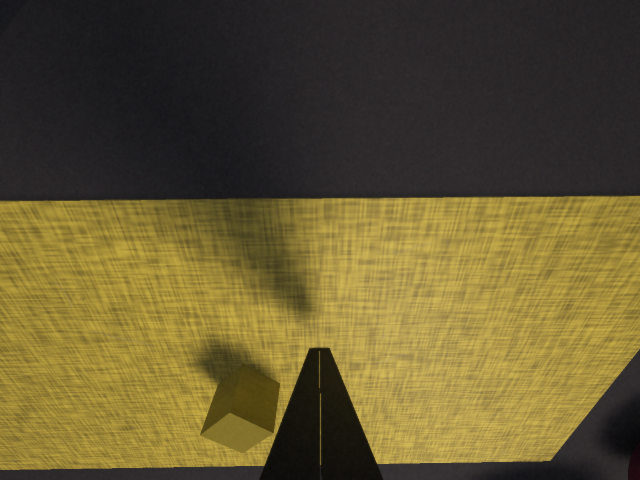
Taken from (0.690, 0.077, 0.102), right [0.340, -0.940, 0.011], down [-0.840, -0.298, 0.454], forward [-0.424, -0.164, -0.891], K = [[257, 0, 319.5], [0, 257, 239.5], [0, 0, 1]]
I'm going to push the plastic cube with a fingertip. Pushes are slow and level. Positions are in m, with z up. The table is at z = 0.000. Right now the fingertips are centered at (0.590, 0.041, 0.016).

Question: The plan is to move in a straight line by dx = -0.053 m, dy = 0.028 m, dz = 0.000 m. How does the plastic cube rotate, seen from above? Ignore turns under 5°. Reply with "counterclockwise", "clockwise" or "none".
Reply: counterclockwise
